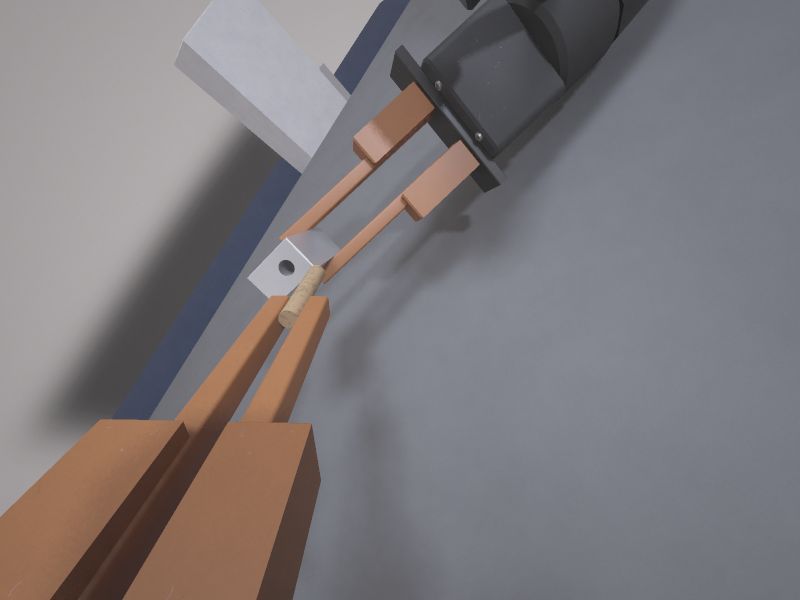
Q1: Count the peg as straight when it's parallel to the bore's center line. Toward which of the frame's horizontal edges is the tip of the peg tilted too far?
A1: Toward the top edge

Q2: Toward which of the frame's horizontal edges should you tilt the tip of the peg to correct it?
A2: Toward the bottom edge

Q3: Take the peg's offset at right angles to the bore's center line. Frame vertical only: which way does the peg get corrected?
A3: Toward the top

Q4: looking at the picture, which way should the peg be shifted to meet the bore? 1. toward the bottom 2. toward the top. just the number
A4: 2

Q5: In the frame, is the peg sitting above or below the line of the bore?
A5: Below

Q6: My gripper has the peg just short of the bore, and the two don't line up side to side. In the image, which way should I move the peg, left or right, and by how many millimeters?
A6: Left, 15.1 mm

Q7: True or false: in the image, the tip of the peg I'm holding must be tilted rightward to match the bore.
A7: True
